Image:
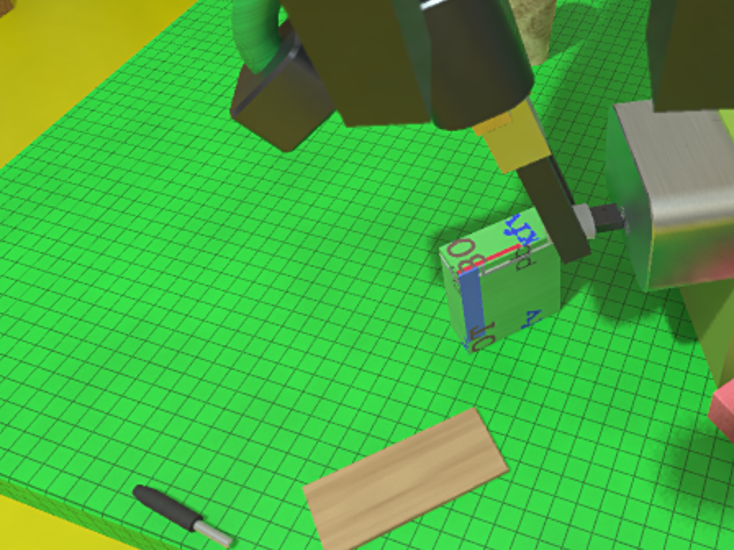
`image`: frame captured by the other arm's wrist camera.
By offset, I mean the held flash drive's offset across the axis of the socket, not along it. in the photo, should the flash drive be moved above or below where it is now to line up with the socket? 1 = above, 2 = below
2
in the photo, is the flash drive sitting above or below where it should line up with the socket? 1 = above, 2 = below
1
